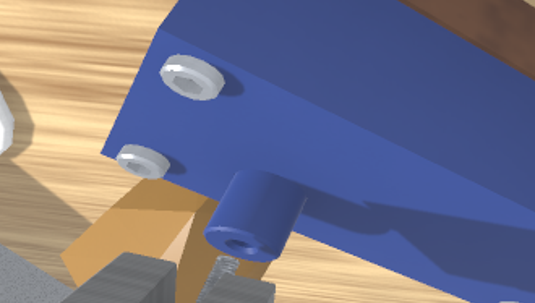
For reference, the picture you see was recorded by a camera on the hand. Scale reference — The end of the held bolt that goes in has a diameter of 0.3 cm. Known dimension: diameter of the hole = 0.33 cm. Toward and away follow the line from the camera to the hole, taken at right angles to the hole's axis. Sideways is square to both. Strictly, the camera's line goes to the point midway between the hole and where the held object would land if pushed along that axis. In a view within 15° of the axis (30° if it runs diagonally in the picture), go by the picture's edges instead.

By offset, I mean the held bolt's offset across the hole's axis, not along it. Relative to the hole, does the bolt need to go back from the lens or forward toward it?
Back from the lens, 2.2 mm.
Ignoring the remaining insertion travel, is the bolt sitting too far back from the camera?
No.
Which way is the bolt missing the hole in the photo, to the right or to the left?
It's missing it to the left.
